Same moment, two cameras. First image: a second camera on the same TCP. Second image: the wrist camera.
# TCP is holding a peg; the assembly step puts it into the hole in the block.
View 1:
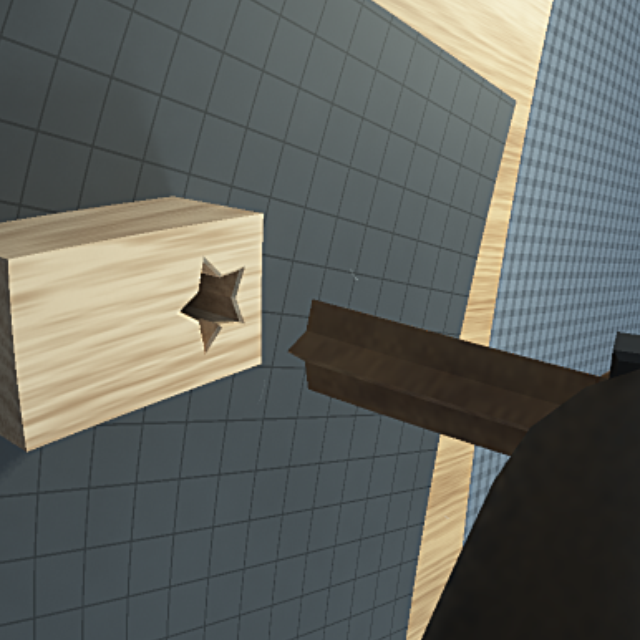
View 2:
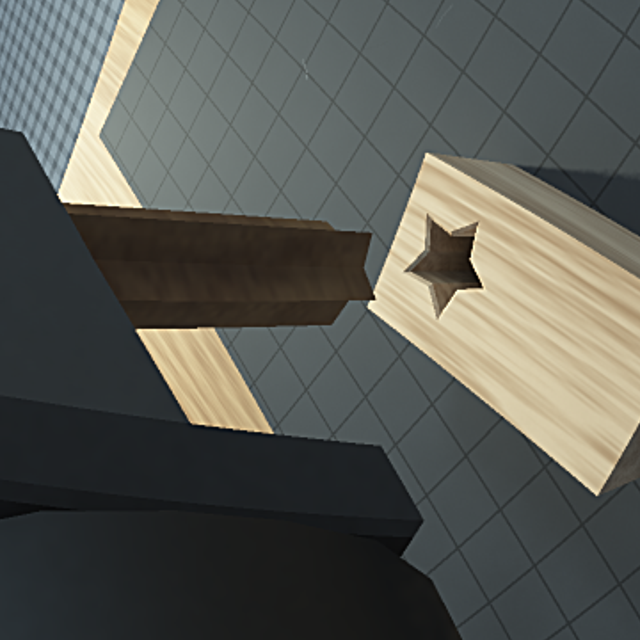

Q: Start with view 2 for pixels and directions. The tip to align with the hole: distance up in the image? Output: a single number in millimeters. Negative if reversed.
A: +1.6
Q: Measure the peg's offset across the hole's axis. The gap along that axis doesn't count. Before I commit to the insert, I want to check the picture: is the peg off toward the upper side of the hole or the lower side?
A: It's off toward the lower side in the picture.
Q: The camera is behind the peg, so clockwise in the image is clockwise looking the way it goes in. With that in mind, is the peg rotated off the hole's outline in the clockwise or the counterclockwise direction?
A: It's rotated off in the clockwise direction.
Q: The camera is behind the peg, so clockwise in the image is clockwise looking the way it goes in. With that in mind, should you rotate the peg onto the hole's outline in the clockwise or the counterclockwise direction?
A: Rotate it in the counterclockwise direction.
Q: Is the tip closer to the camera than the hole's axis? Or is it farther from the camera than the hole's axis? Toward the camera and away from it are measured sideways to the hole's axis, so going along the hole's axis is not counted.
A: Closer
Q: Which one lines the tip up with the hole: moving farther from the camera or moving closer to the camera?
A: Farther
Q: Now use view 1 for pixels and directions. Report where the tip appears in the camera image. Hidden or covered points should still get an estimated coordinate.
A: [319, 341]
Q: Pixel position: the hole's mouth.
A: [215, 303]
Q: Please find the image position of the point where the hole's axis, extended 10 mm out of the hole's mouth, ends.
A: [240, 310]
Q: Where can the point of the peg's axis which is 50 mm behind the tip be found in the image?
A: [504, 397]
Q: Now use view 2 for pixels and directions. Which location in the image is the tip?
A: [341, 271]
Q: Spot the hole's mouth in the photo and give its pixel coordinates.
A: [446, 264]
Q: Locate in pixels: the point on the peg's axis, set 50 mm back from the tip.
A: [142, 265]
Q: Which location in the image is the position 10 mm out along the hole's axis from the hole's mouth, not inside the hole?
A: [420, 263]
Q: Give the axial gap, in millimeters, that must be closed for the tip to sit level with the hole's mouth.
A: 41.4 mm
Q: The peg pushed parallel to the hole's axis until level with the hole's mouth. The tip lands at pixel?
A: [458, 270]
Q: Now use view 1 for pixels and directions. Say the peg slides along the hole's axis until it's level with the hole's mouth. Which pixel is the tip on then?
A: [204, 307]
